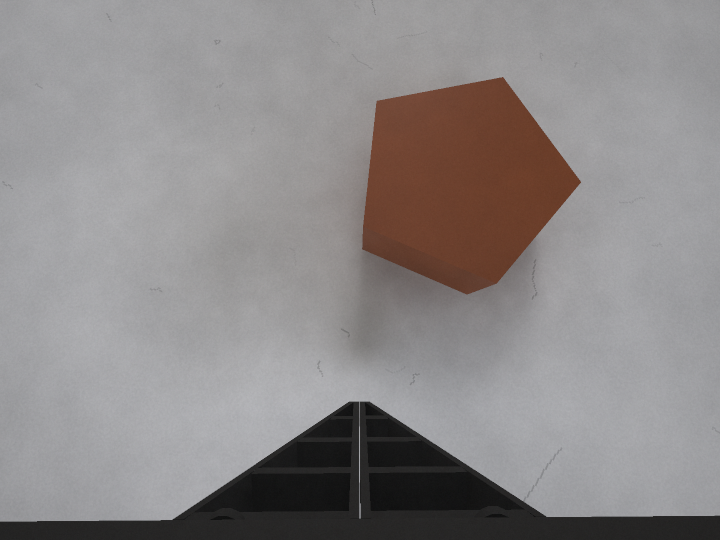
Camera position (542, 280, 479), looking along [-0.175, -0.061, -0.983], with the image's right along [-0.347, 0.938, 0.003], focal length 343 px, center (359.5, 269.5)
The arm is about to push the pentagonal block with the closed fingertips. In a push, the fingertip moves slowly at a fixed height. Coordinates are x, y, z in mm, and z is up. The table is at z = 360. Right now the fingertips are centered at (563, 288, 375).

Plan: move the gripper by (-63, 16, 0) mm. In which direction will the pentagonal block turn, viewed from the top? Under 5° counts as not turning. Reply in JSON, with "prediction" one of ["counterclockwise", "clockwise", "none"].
{"prediction": "counterclockwise"}

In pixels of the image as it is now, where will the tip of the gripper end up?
(474, 232)

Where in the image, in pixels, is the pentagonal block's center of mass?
(451, 189)

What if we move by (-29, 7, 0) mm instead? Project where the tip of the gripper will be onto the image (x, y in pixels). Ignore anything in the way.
(415, 323)

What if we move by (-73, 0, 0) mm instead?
(438, 185)

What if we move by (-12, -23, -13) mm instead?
(306, 340)
